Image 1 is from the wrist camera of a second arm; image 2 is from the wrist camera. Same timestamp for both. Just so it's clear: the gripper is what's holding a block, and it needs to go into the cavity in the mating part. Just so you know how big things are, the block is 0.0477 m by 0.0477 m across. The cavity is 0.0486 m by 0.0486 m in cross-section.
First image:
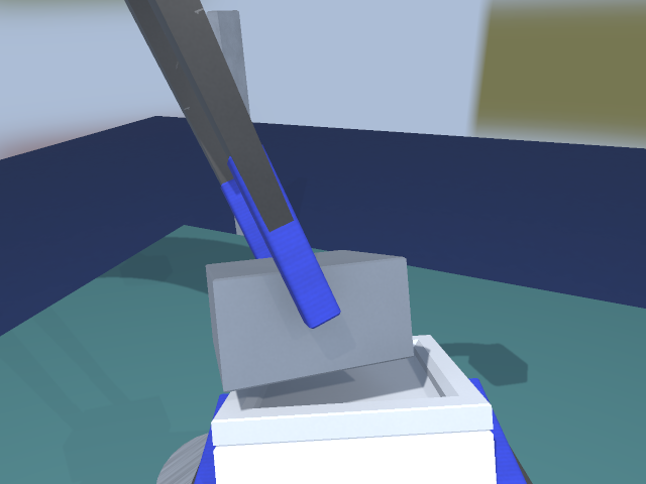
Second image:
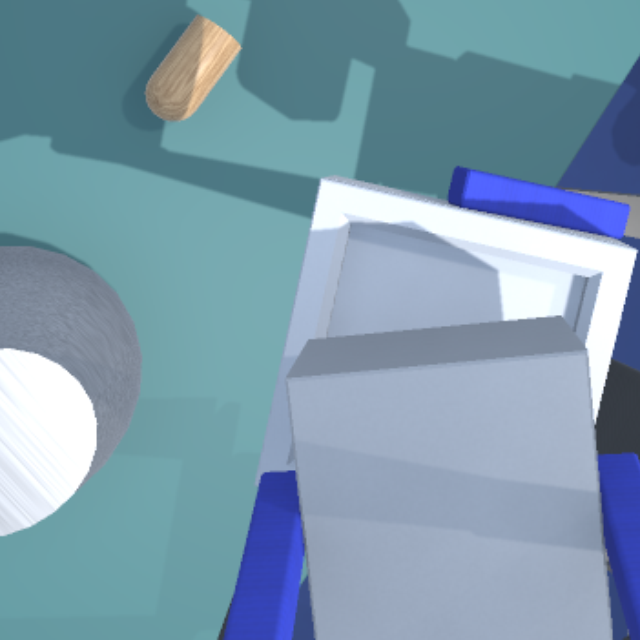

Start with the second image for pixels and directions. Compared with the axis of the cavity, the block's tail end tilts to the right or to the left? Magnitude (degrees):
1 degree right

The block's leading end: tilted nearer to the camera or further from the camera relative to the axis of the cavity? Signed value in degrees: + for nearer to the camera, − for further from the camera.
+1

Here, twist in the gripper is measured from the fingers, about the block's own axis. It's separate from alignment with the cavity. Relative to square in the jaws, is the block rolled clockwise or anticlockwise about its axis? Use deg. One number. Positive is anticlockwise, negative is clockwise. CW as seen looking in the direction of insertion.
+2

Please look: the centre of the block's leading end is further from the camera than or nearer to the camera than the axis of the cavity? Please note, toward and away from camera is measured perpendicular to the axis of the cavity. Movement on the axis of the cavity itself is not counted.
further

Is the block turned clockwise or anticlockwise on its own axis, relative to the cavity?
anticlockwise
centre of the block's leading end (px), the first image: [301, 349]
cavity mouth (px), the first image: [346, 367]
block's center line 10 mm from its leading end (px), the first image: [298, 315]
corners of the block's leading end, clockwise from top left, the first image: [214, 343], [348, 321], [411, 357], [225, 392]
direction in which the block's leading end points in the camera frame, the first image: [0.09, 1.00, 0.05]
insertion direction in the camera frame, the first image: [0.07, 1.00, 0.03]
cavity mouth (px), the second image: [442, 370]
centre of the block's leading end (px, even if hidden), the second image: [446, 449]
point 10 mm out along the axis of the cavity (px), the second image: [442, 384]
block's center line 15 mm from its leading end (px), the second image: [448, 483]
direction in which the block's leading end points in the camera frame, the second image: [0.02, -0.08, 1.00]
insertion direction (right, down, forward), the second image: [0.03, -0.06, 1.00]
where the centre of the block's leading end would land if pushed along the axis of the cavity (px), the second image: [446, 435]
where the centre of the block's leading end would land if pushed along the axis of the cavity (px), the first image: [303, 374]
